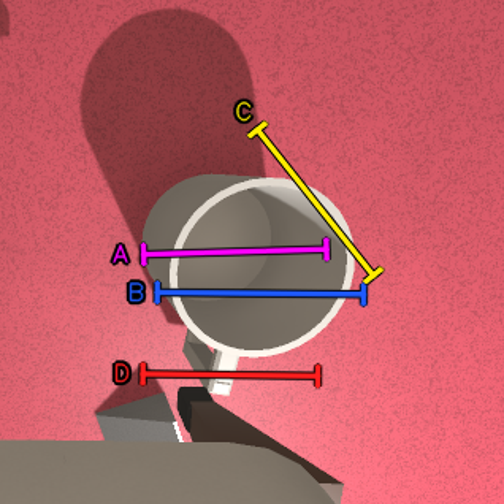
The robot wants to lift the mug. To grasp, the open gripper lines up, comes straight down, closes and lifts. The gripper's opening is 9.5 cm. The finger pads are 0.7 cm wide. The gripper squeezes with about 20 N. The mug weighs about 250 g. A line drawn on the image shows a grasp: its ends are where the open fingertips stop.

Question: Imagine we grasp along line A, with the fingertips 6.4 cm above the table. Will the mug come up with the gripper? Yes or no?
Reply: Yes
